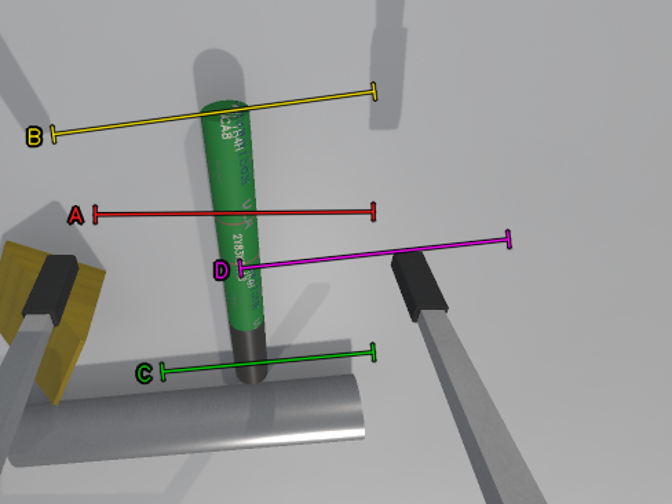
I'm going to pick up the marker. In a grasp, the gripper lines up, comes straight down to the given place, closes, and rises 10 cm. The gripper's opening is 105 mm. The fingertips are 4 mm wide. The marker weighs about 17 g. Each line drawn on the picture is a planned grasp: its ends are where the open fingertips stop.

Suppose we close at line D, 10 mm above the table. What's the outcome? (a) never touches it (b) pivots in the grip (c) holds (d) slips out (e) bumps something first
e
